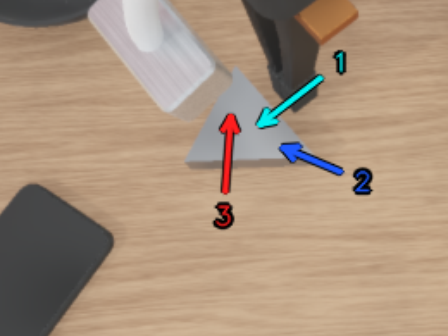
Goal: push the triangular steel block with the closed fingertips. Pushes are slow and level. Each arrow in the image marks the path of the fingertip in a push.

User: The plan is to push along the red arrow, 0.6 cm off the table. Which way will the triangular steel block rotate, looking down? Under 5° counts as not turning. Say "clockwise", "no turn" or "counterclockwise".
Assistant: clockwise
